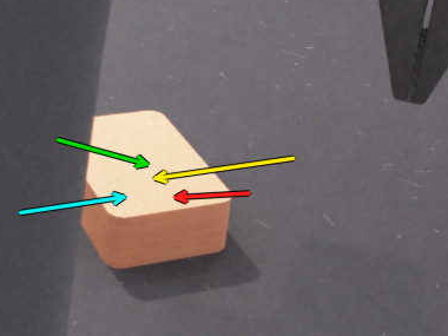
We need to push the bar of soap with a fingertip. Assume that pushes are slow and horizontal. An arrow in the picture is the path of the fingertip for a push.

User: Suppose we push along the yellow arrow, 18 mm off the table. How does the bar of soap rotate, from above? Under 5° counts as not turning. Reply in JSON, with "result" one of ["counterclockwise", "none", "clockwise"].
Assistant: {"result": "clockwise"}
